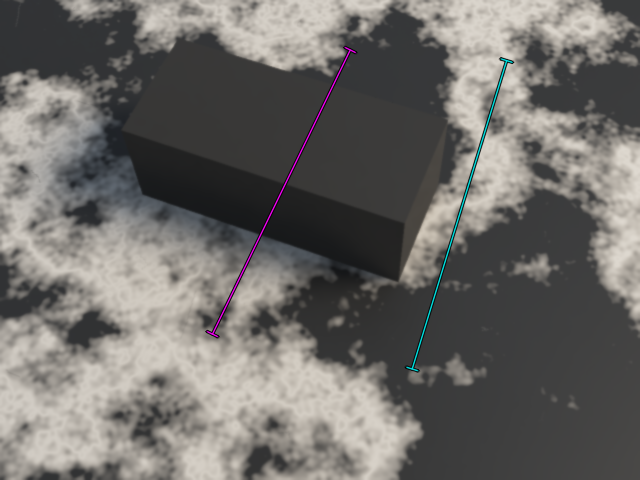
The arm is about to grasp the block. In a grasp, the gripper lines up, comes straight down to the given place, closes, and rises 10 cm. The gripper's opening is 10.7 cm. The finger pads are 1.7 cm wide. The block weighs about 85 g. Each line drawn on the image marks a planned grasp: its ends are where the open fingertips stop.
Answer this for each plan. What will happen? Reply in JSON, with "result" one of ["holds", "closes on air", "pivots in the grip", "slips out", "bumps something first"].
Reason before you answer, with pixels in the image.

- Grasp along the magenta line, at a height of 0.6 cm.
Open fingertips: (212, 334) and (350, 49)
Way in: clear.
The fingers overlap it by 2.7 cm from their tips.
Width at the pads: 3.5 cm
Once gripped, the pads press on it head-on.
Weight: about 85 g
Center of mass: (287, 159), 0.1 cm horizontally from the middle of where it's gripped
The pads can hold that.
Answer: {"result": "holds"}
